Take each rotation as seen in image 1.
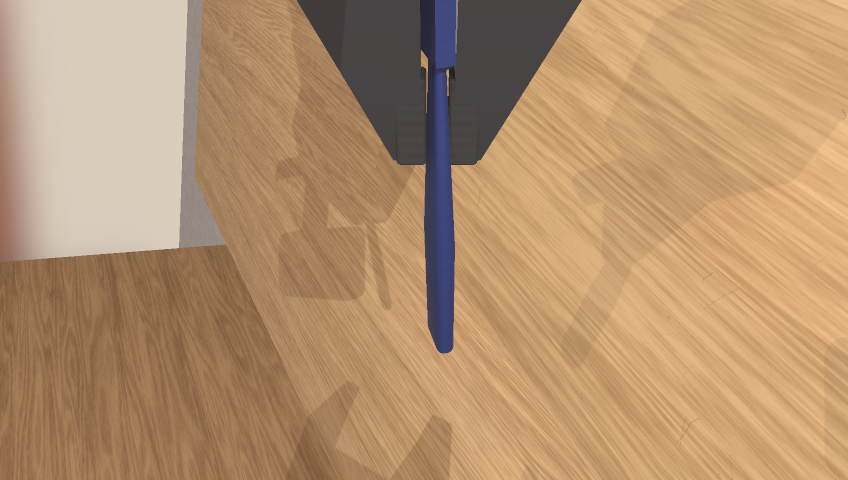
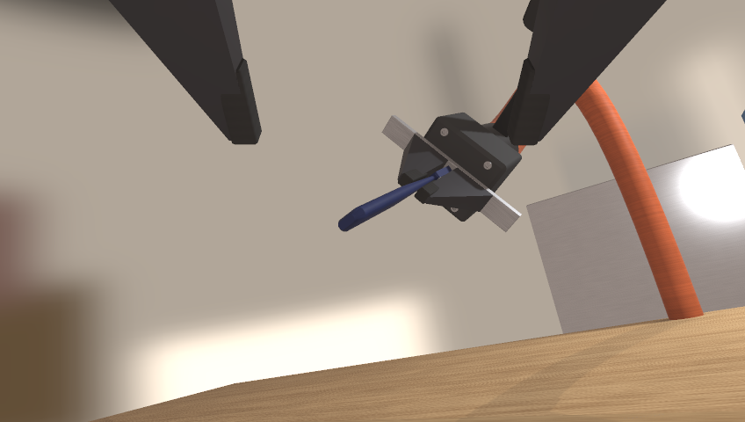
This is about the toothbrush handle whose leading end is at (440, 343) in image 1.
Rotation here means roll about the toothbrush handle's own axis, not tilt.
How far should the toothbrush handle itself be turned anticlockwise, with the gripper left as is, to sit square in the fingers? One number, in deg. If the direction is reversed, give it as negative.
-18
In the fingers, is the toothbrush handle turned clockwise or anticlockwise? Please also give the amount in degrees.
Anticlockwise, 18°
